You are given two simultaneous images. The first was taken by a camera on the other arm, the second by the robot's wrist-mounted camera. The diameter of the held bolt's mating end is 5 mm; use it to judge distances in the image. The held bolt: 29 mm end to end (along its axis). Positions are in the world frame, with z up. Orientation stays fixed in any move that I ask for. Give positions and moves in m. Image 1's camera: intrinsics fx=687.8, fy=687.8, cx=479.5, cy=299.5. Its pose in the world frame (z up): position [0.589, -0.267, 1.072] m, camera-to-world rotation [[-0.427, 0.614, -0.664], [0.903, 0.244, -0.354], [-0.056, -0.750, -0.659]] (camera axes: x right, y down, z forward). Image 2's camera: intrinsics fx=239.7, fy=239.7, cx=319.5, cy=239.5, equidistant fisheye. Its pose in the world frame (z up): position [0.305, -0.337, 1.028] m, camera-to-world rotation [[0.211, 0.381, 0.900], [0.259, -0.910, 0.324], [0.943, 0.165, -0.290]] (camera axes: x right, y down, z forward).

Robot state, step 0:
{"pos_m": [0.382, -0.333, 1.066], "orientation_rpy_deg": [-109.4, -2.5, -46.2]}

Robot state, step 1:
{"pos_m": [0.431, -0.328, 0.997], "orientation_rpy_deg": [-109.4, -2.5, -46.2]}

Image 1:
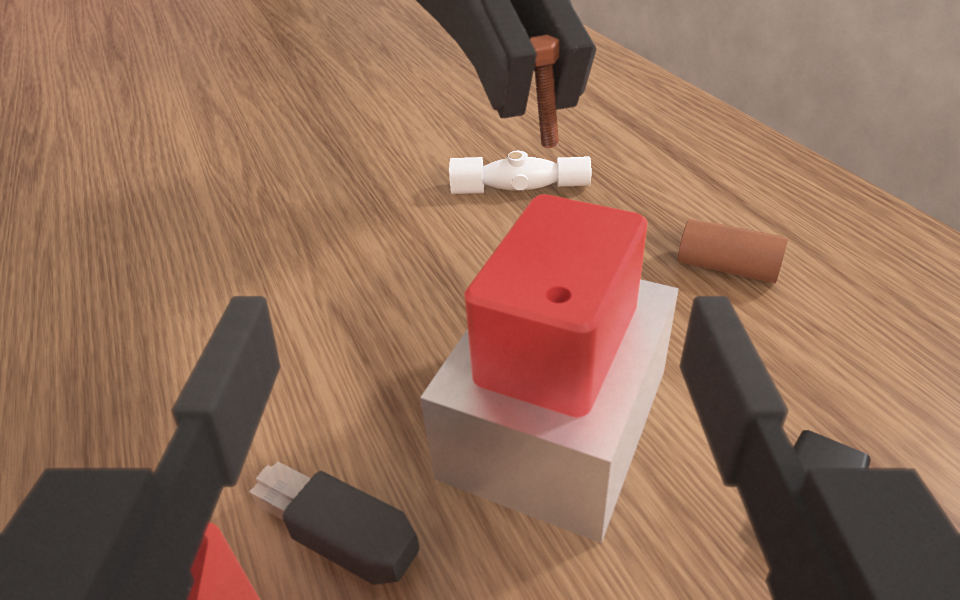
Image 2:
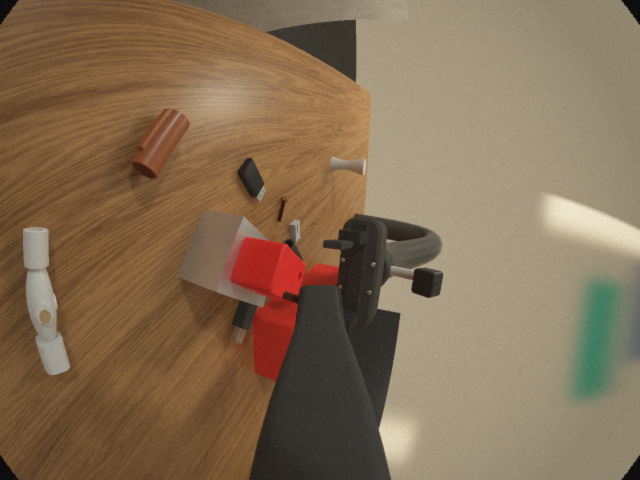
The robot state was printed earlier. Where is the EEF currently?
[0.431, -0.328, 0.997]

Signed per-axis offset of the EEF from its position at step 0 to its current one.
[0.049, 0.005, -0.069]
